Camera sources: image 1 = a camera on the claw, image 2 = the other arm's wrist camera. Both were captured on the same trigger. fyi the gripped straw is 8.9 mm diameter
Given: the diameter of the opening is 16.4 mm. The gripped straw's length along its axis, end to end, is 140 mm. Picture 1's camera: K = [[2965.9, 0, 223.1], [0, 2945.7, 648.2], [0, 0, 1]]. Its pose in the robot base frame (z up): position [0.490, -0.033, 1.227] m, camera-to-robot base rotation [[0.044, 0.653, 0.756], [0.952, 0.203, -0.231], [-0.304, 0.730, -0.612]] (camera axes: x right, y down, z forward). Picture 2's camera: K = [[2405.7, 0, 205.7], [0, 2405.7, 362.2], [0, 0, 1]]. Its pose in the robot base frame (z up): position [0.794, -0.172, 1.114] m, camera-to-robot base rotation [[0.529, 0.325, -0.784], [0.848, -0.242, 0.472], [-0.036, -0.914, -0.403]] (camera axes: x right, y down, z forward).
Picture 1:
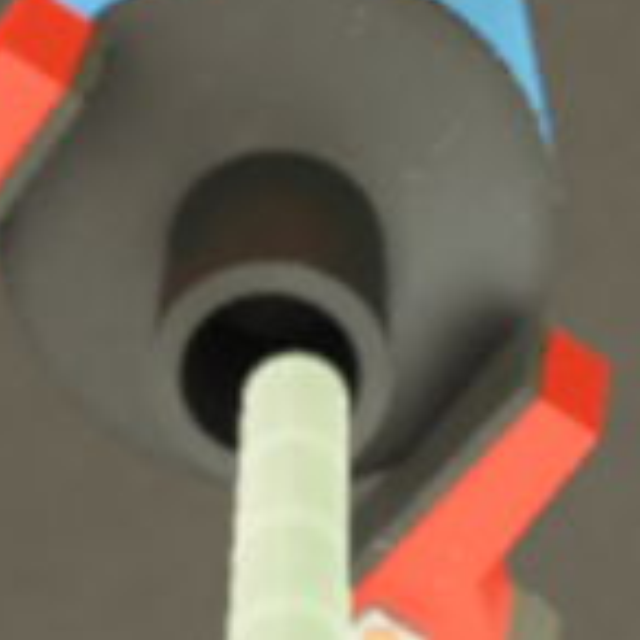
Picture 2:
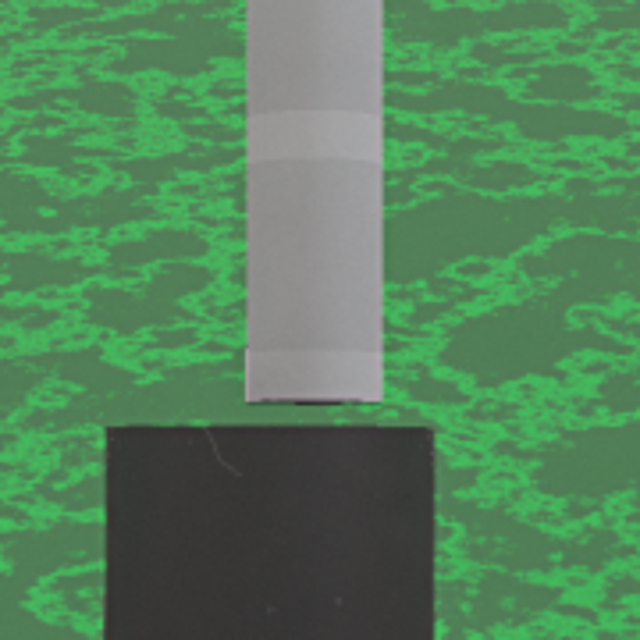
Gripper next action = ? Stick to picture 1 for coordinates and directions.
It's lined up and straight, so guide it straight in.
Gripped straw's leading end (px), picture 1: x=295, y=401
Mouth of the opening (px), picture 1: x=269, y=376
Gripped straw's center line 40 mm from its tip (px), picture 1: x=289, y=606
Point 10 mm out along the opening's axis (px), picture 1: x=267, y=421
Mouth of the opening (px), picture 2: x=270, y=428
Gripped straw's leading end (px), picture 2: x=314, y=402
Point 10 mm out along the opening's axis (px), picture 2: x=270, y=276
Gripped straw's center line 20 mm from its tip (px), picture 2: x=314, y=99
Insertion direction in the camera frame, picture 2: [0.00, 1.00, -0.05]
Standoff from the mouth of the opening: 0.17 cm
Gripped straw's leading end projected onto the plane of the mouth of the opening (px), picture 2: x=313, y=428
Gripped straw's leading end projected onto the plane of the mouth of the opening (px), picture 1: x=295, y=394
